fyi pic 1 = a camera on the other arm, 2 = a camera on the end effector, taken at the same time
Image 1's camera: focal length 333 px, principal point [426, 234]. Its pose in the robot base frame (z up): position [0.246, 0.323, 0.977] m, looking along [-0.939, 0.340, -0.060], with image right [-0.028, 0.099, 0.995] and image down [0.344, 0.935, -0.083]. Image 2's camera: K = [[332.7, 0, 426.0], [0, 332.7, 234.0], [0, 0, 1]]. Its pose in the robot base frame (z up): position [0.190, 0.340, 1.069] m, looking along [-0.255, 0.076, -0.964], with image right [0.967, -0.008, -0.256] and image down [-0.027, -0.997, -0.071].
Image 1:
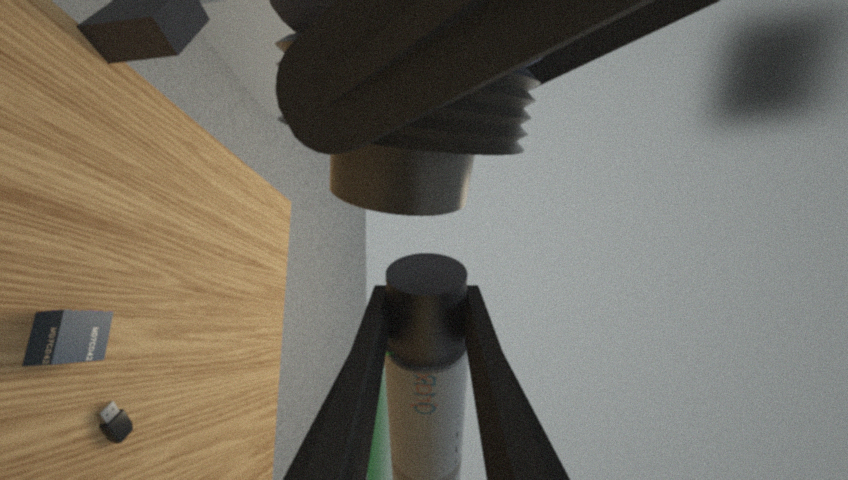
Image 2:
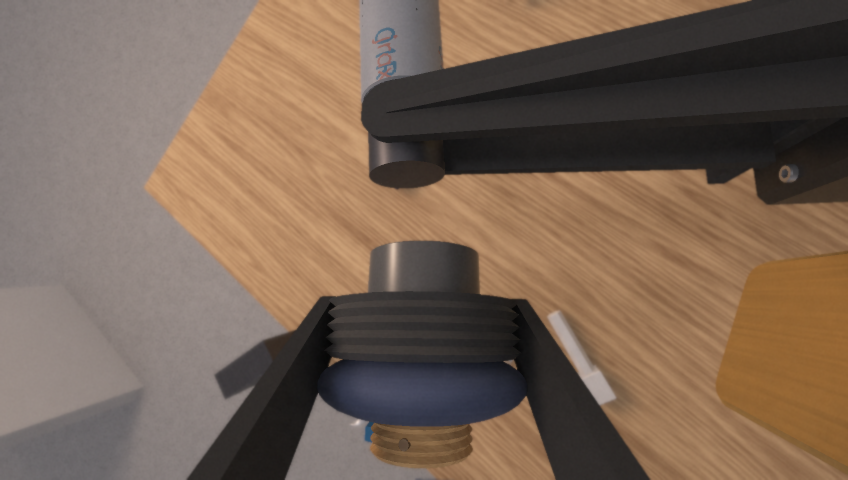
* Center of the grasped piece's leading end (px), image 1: [399, 192]
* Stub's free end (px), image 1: [426, 271]
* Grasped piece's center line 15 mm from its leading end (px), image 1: [405, 132]
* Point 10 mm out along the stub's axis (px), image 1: [426, 241]
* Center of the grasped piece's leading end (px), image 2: [424, 255]
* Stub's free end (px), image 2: [407, 176]
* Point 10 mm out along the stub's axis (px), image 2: [408, 206]
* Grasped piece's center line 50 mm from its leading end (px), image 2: [421, 432]
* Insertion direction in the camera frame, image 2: [-0.05, -0.98, 0.19]
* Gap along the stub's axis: 24.8 mm
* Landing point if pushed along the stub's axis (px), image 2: [420, 182]
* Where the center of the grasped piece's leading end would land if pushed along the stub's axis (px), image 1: [402, 275]

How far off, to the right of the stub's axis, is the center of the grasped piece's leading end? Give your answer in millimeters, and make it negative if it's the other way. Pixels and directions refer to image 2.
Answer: 4.2

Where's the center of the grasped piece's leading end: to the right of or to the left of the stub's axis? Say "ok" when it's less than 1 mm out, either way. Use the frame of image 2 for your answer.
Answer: Right

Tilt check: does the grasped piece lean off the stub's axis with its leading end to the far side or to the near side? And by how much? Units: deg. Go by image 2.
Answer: Far side, 7°

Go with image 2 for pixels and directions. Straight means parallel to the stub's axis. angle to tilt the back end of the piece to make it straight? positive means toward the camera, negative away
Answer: -7°

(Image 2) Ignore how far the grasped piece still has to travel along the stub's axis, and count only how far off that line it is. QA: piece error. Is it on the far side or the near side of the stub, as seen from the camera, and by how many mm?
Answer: Far side, 5.9 mm

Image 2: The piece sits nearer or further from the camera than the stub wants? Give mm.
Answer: Further, 5.9 mm.
